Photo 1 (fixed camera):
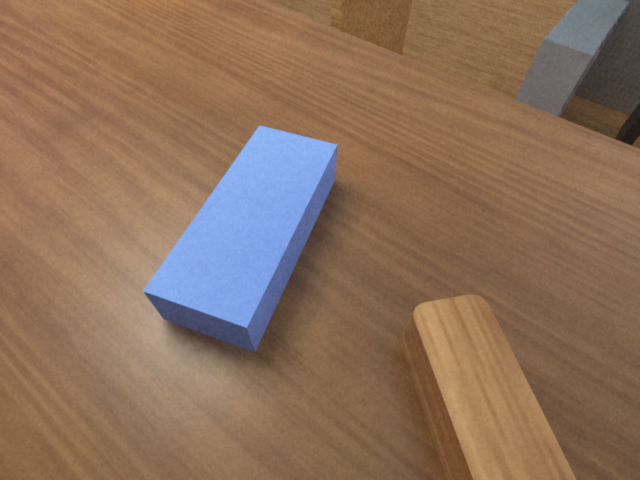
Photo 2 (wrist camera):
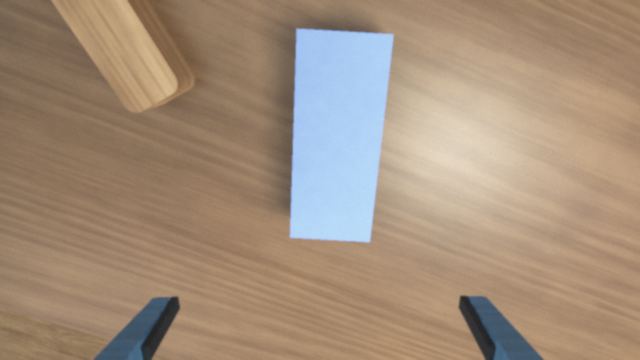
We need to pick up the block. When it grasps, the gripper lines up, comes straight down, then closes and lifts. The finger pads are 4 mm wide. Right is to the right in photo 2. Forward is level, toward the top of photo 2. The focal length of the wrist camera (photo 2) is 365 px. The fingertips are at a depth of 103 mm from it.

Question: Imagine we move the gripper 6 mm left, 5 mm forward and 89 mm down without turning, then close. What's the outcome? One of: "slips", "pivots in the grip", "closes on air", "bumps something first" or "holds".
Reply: holds

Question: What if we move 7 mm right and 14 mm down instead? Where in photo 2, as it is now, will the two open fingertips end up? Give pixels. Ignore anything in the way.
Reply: [217, 273] and [465, 272]

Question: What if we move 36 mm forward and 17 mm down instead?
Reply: [185, 161] and [454, 159]

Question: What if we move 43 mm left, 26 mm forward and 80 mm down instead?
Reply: [145, 143] and [313, 141]

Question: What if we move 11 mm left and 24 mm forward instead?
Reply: [127, 225] and [428, 223]
